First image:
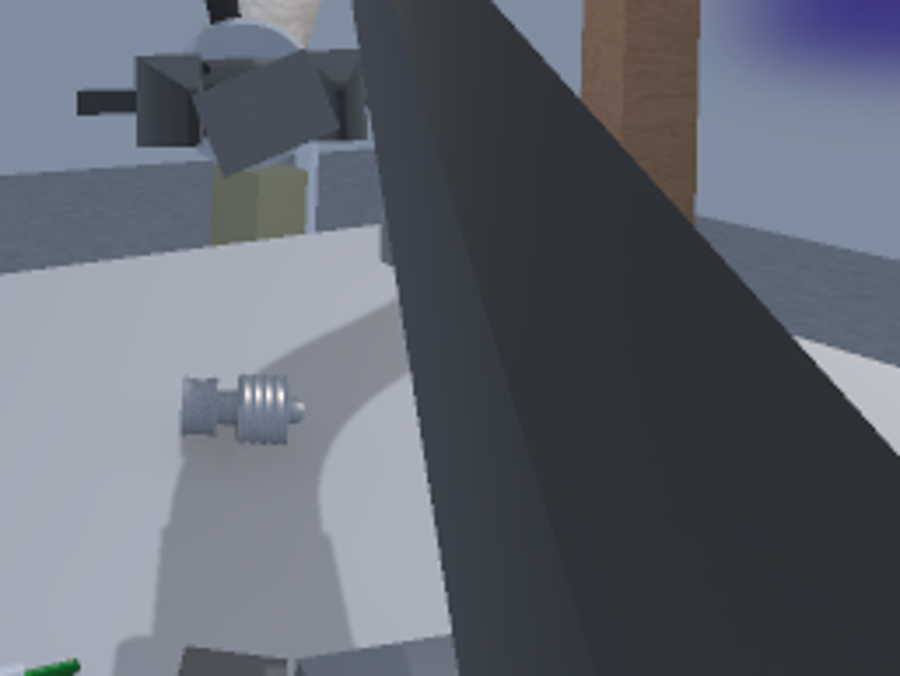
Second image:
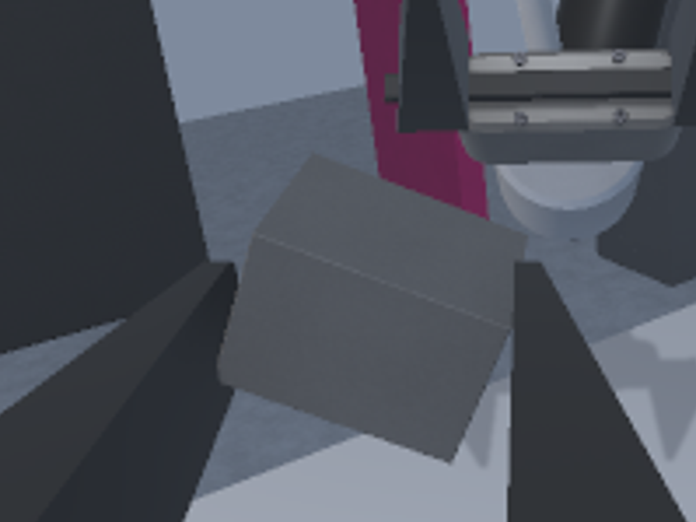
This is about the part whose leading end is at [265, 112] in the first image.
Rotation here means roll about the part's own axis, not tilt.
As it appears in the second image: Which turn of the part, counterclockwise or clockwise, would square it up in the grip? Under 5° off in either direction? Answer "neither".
Counterclockwise
